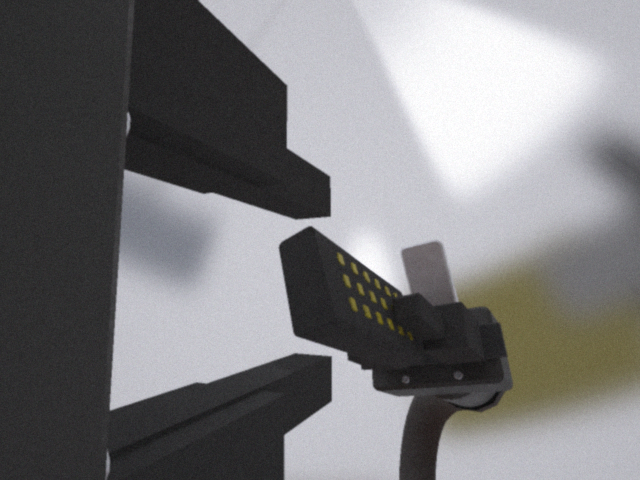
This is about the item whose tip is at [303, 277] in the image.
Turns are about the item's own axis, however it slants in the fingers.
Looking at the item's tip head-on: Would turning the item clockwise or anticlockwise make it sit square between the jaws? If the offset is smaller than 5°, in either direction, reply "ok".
clockwise
